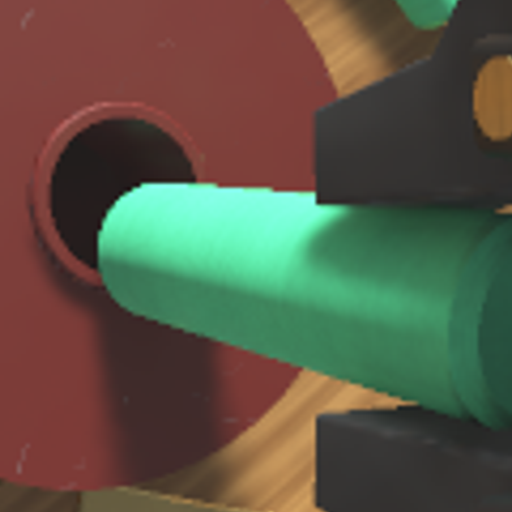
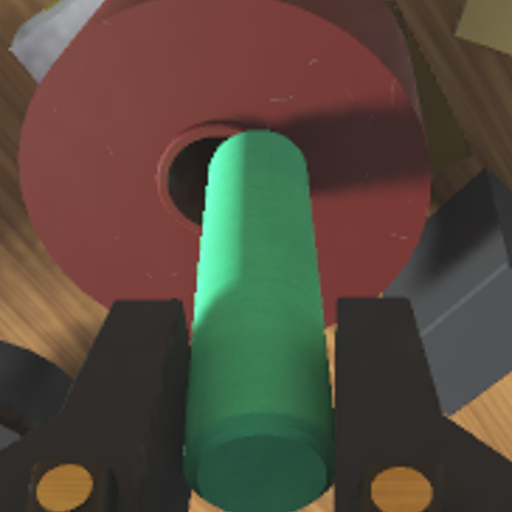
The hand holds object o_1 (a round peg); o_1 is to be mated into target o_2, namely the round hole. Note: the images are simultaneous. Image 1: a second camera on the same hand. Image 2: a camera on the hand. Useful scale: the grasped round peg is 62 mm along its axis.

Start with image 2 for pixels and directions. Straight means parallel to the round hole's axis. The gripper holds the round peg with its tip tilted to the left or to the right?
The tip is tilted to the left.
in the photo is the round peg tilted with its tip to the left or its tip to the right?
left
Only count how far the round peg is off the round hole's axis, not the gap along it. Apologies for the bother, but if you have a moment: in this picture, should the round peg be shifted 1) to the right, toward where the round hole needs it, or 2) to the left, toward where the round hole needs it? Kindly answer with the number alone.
2
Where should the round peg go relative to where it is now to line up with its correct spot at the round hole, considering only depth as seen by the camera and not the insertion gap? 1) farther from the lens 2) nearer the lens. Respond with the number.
1
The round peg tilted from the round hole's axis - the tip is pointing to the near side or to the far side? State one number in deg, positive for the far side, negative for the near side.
+4
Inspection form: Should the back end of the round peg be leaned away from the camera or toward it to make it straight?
The back end should be leaned 4° away from the camera.
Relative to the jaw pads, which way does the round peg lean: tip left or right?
left
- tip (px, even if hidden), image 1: (154, 249)
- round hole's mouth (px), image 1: (125, 197)
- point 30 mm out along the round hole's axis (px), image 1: (248, 181)
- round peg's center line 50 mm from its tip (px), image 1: (436, 305)
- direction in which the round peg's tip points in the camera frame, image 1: [-0.31, -0.09, 0.95]
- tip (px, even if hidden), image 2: (258, 170)
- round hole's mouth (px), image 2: (222, 185)
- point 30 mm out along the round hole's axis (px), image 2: (195, 306)
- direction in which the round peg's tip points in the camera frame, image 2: [-0.09, -0.69, 0.71]
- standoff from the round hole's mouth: 0.7 mm
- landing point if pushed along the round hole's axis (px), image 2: (258, 167)
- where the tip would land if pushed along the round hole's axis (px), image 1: (152, 249)
